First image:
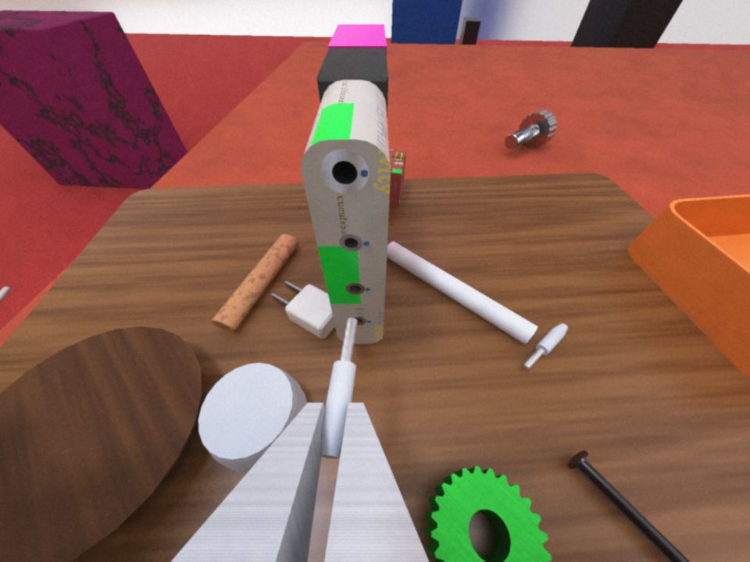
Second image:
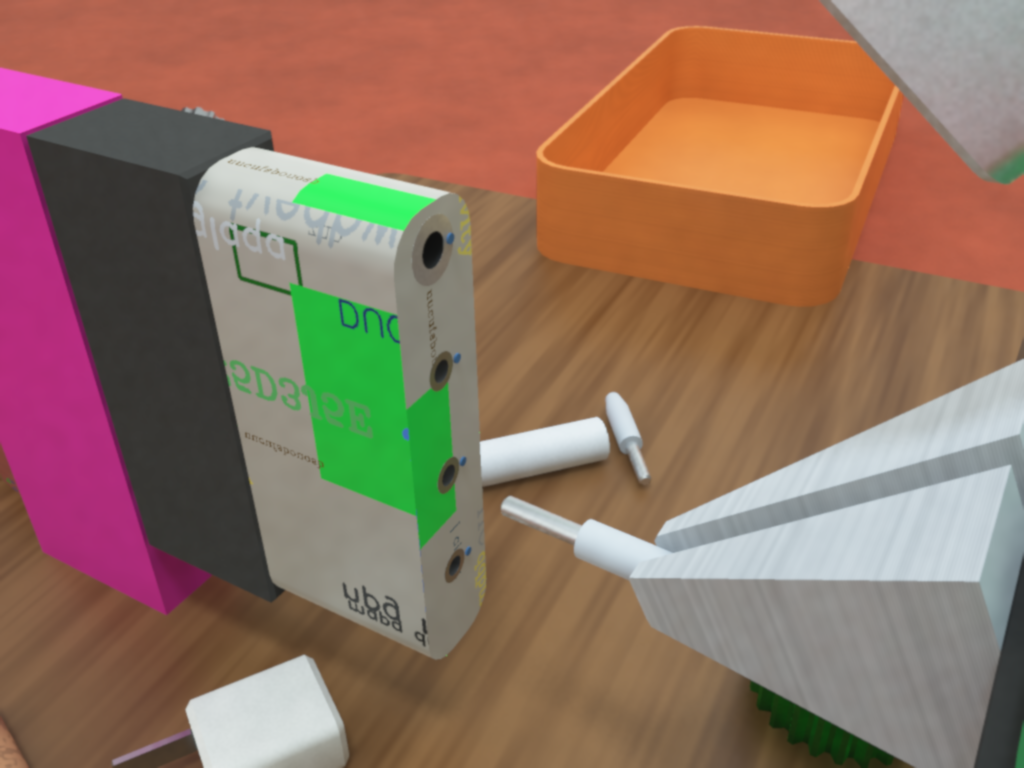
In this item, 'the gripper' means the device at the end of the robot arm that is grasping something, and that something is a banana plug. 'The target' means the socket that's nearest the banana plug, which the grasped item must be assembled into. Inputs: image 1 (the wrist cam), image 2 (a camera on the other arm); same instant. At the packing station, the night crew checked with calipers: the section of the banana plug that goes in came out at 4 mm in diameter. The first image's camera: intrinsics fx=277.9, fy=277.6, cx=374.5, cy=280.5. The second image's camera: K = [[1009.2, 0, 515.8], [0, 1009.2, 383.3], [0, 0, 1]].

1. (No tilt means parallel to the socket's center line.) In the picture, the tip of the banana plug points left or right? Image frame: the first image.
right

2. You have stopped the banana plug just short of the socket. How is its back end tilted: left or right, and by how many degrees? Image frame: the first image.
Left, 5.1°

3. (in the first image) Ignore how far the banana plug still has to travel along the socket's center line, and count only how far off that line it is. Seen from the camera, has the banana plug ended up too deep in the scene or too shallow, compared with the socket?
Too deep

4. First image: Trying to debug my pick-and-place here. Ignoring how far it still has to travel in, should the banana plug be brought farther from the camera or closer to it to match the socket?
Closer

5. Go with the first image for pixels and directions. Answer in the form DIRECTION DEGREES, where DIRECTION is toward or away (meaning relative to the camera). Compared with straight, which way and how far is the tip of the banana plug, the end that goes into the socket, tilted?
away 1.6

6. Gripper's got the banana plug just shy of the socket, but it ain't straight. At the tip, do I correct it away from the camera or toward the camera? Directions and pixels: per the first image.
Toward
